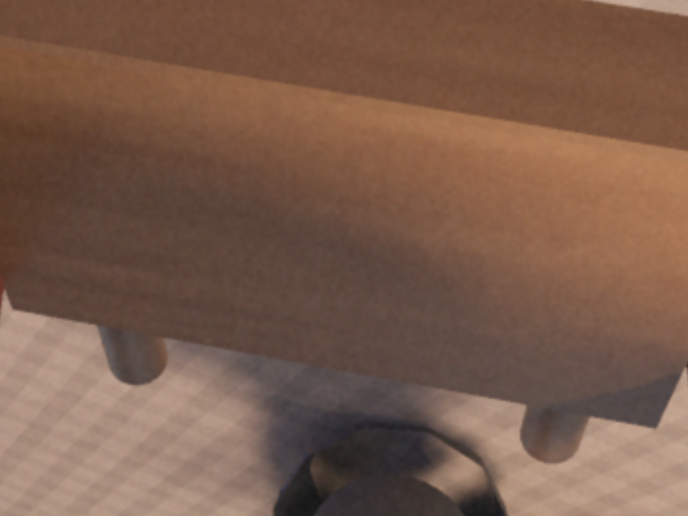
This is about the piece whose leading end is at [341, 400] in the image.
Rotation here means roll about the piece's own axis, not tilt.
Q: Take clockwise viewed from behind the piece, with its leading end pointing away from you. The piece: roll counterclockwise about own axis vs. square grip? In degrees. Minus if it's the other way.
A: -11
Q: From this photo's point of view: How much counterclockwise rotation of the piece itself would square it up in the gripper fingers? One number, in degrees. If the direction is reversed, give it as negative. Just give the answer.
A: 11
